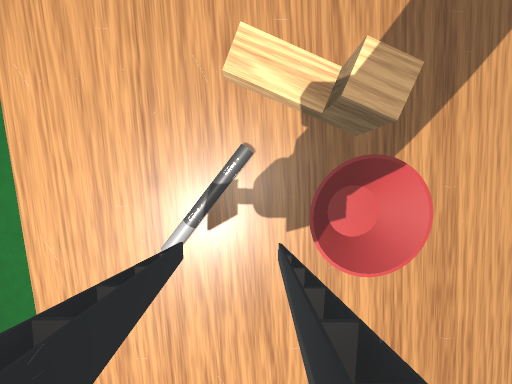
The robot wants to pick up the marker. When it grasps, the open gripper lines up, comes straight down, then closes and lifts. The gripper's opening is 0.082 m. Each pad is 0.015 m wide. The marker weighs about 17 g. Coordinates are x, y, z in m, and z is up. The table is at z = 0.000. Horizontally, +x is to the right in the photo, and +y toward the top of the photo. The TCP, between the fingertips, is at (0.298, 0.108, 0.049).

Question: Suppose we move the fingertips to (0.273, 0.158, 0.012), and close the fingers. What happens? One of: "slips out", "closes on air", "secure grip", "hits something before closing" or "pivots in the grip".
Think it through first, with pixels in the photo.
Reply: Open fingertips: (170, 189) and (249, 190)
Their height above the table: 0.012 m
Way in: clear.
The fingers overlap it by 0.004 m from their tips.
They meet a corner or a slope.
That's too steep for friction to hold.
Answer: slips out

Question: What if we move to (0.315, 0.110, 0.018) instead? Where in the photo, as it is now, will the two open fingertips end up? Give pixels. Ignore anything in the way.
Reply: (210, 236) and (290, 237)

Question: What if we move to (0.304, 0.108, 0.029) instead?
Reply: (196, 242) and (281, 243)

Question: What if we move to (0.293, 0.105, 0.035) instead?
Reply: (182, 247) and (270, 248)
